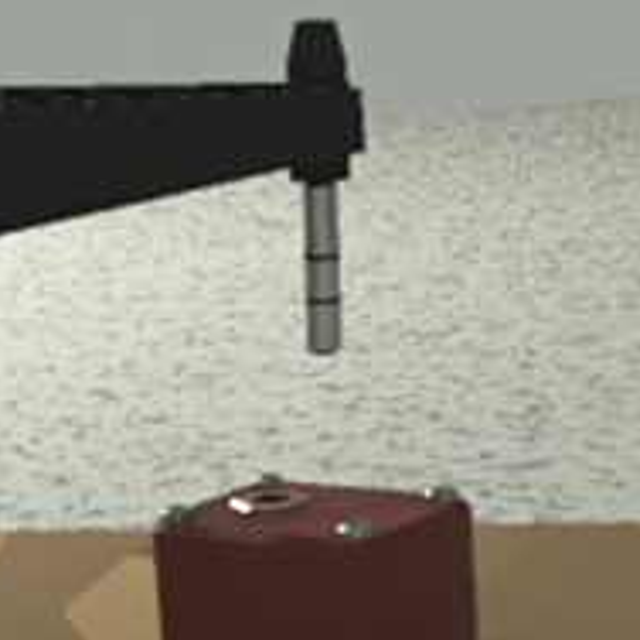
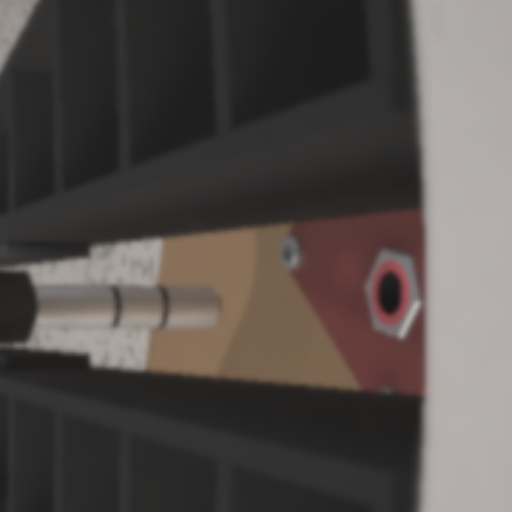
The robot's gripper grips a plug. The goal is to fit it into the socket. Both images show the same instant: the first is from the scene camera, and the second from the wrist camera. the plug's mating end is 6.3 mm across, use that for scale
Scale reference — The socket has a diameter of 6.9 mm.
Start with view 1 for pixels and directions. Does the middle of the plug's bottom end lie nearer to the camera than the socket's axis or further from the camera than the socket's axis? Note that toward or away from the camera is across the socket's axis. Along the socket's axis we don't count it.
Further

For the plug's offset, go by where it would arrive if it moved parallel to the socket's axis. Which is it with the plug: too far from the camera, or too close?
Too far from the camera, 2.8 mm.

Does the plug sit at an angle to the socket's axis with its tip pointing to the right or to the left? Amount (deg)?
Left, 2.0°

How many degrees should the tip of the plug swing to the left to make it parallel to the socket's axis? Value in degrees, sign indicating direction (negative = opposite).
-2.0
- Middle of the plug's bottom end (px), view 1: (324, 353)
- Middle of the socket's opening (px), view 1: (270, 499)
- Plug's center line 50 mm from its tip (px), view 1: (316, 60)
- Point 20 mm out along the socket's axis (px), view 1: (262, 387)
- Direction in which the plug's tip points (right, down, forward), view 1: [0.05, 0.95, 0.30]
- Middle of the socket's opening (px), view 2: (390, 293)
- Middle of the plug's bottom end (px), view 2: (215, 306)
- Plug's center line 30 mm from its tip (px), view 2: (25, 307)
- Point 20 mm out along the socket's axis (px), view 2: (279, 292)
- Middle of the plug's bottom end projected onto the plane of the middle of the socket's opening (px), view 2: (348, 306)
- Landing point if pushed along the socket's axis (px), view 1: (333, 490)
